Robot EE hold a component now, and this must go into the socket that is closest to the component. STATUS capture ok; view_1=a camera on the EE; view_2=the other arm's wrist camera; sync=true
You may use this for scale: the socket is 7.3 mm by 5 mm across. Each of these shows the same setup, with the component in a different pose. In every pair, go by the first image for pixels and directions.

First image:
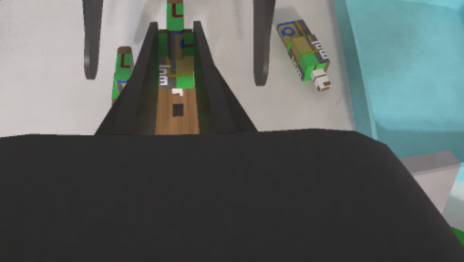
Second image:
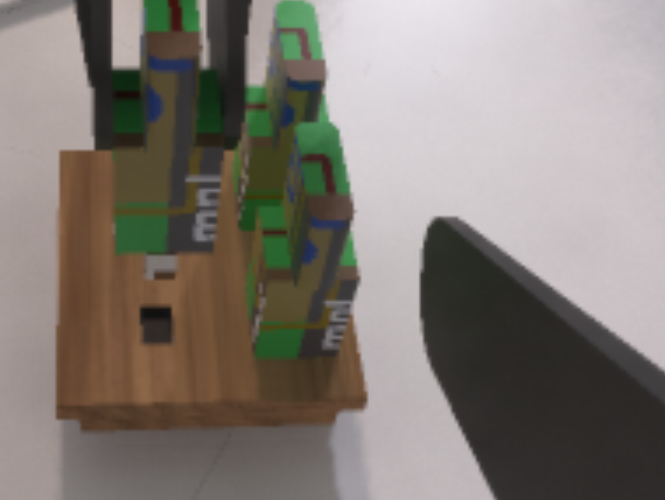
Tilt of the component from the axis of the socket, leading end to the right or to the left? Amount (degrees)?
0 degrees

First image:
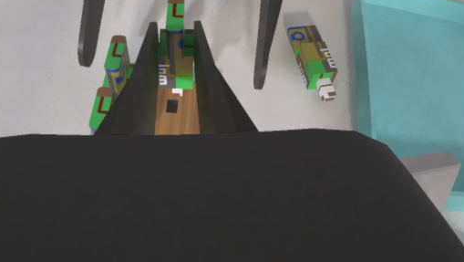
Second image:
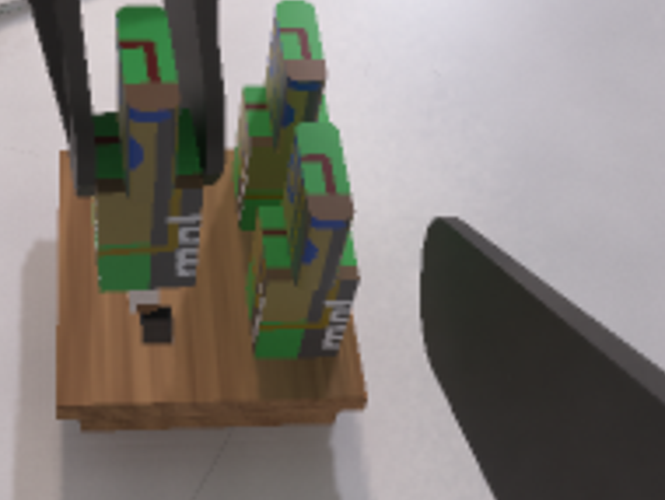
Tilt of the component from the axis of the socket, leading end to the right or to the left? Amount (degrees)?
0 degrees

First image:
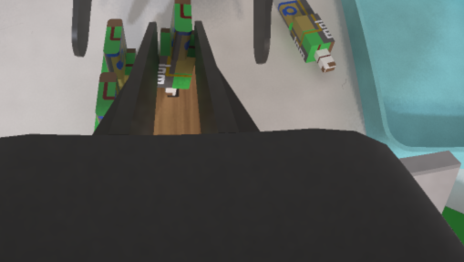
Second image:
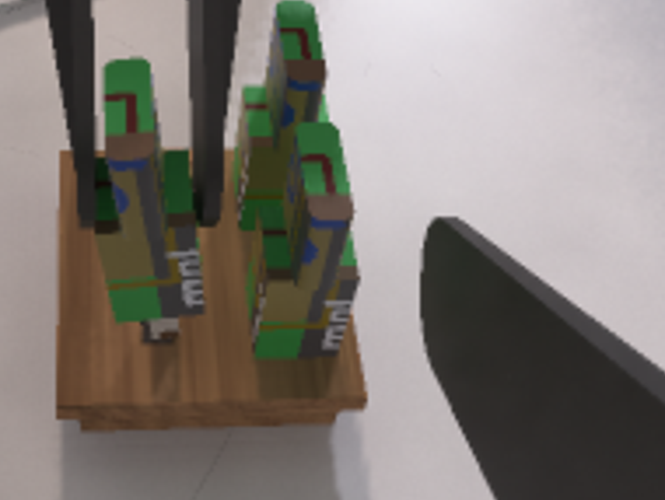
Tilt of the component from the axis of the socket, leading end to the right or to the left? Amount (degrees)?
left, 7 degrees

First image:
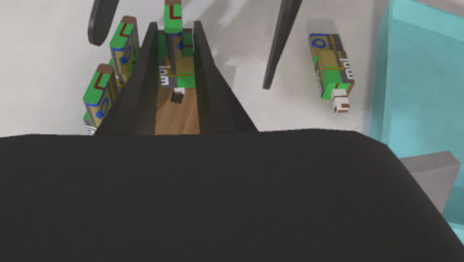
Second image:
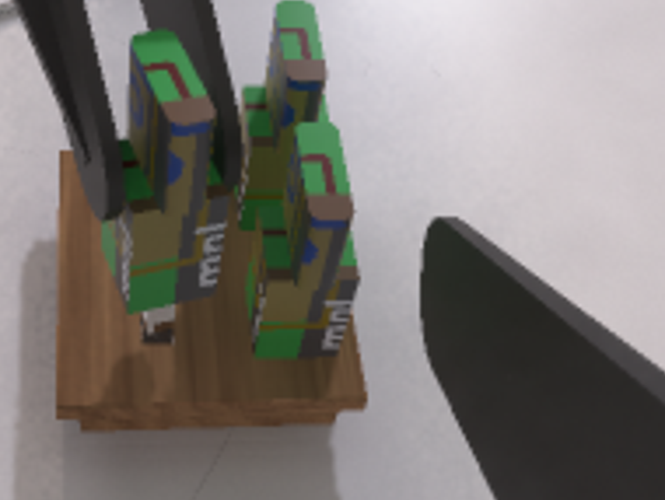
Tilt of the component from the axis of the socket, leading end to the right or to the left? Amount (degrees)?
right, 2 degrees

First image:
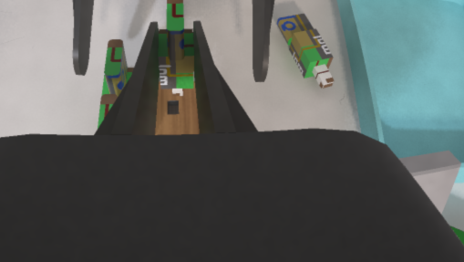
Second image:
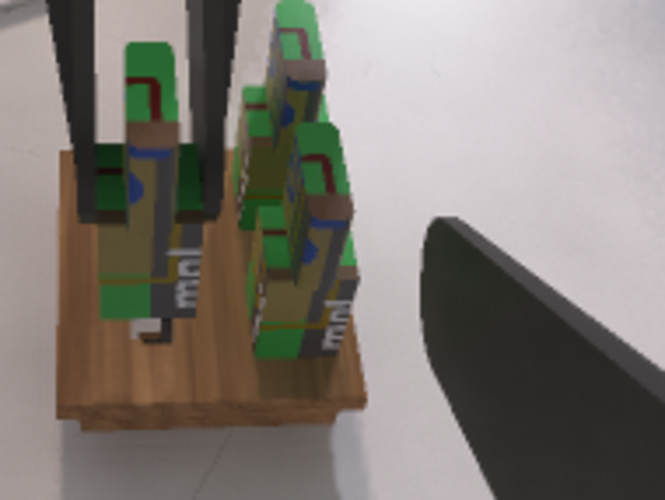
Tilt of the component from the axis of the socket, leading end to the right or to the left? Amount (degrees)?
0 degrees
